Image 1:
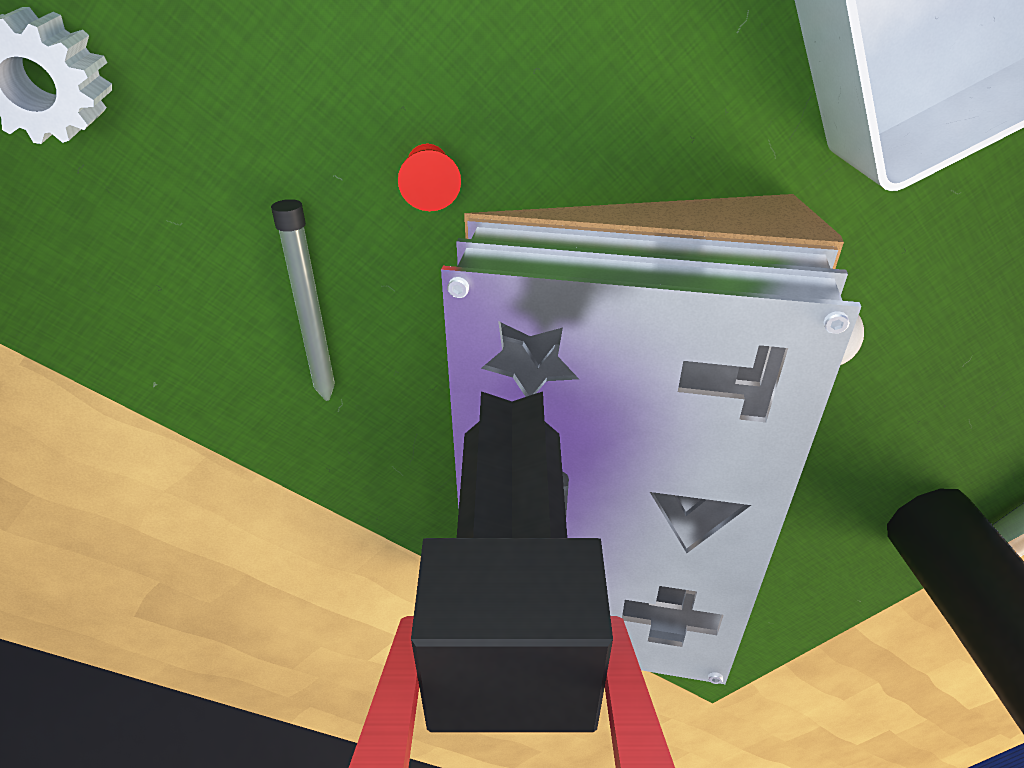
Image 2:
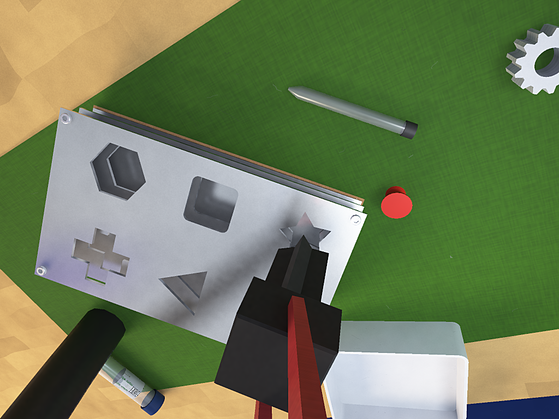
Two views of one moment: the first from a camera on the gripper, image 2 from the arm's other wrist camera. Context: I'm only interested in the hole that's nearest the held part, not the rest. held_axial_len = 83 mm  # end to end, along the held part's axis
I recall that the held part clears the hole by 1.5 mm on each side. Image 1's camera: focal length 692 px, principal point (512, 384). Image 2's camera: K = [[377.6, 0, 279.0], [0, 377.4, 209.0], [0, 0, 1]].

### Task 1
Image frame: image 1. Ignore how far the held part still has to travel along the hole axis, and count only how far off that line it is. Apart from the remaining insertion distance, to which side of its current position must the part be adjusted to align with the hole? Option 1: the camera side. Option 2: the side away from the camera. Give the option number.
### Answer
2
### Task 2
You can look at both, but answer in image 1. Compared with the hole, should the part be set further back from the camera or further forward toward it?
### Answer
Further back
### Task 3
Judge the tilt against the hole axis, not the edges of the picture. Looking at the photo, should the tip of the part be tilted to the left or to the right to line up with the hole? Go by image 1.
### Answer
To the right.
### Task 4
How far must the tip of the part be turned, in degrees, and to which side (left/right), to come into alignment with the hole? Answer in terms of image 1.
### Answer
11 degrees, right
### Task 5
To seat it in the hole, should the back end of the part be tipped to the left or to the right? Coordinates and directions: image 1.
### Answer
left
